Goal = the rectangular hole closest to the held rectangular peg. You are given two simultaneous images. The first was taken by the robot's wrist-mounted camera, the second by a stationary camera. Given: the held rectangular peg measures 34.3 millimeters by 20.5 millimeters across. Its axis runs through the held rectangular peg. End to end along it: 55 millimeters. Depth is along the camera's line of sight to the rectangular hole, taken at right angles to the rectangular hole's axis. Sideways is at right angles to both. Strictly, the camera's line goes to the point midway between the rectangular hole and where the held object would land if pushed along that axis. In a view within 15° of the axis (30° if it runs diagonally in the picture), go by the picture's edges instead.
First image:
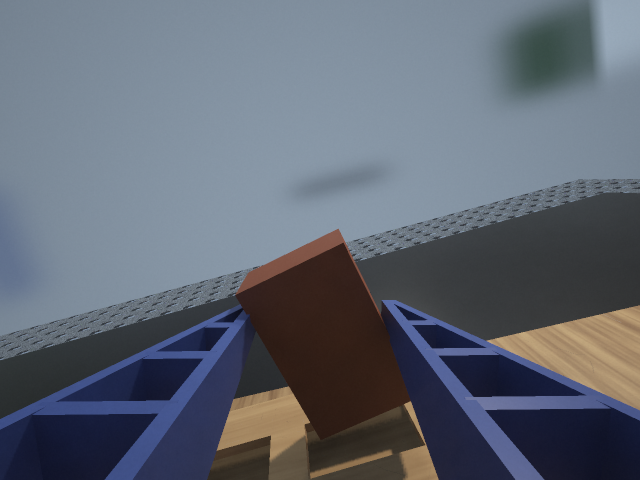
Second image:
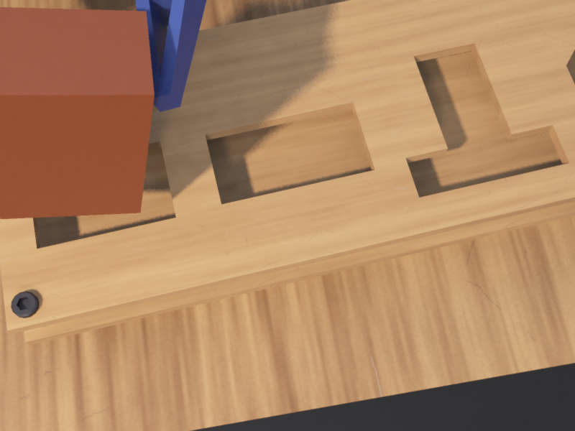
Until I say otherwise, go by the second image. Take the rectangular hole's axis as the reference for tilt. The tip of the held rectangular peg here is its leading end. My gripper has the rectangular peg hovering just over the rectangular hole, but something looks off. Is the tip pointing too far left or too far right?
Too far left.

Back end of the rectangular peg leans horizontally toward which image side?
Right

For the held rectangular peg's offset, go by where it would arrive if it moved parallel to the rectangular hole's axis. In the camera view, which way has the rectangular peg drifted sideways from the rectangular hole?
To the left

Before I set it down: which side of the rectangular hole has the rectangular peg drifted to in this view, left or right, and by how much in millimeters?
Left, 5 millimeters

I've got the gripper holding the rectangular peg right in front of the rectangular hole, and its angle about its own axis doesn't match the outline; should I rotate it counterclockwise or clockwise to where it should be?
Rotate it 5° counterclockwise.
